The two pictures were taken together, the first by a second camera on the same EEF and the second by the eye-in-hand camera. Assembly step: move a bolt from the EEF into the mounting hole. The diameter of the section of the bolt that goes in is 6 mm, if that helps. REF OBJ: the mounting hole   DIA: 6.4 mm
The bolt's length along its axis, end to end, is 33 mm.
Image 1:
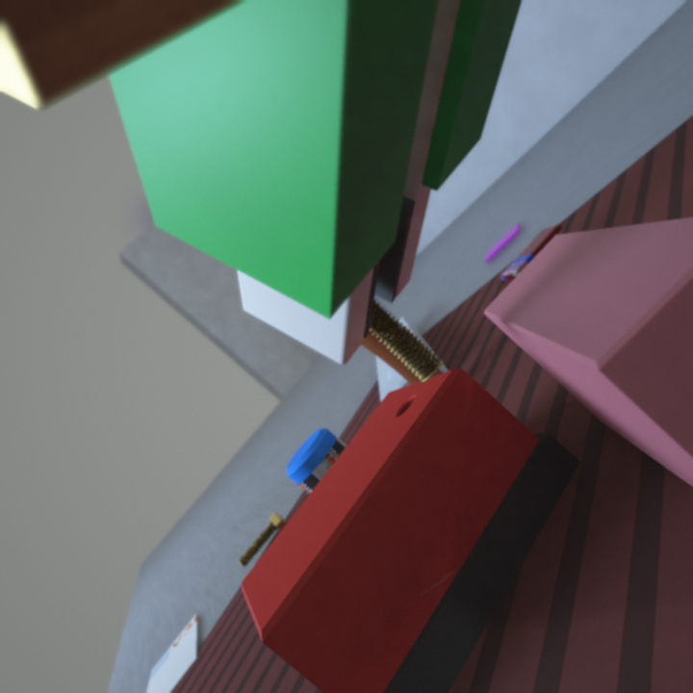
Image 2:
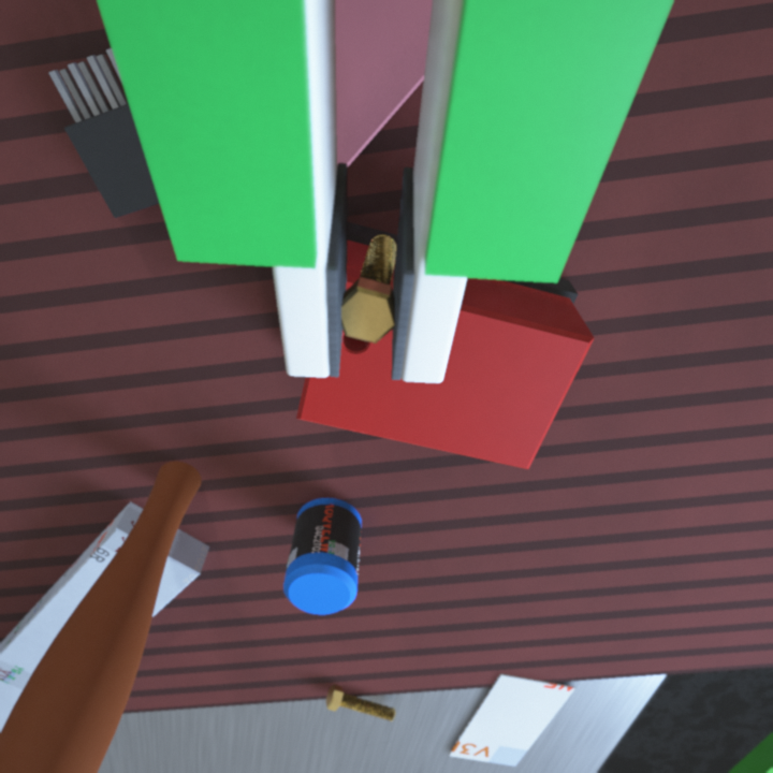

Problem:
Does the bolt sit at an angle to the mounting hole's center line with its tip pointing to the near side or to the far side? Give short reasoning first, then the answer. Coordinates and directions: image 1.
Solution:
Tip at (432, 372)
10 mm back along its center line: (396, 336)
If it were straight, that would be at (395, 337)
The difference has a component of 0.4 px to the far side
At about 0.72 px/mm, that's 0.4 / 0.72 = 0.6 mm
Its tail end leans asin(0.6 / 10) = 3° that way, so its tip points to the near side
Final answer: near side
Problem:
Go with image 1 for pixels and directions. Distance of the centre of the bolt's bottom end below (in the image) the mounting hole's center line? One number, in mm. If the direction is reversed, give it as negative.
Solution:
-9.4
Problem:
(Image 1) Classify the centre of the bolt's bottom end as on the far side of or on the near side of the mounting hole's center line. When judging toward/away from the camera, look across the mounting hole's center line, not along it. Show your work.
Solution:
Image 1: tip at (432, 372), mounting hole at (405, 406)
Image 2: tip at (382, 247), mounting hole at (355, 340)
Let g be the gap along the axis, d the offset away from image 1's camera, and s the offset downward in image 1
s ≈ -9.4 mm
In image 1 it looks 0.4 mm out along the axis: 0.97 g + 0.23 d + 0.01 s = 0.4
In image 2 it looks -20.4 mm out along the axis: 0.47 g + 0.78 d + 0.41 s = -20.4
Solving: g = 6.5 mm, d = -25.1 mm
Final answer: near side
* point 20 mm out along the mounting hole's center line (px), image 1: (344, 351)
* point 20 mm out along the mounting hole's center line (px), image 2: (350, 383)
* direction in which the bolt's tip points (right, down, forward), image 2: [0.07, -0.53, 0.84]
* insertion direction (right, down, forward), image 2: [0.00, -0.52, 0.85]
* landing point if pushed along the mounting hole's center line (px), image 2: (383, 238)
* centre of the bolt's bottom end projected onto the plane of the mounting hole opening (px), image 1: (456, 393)
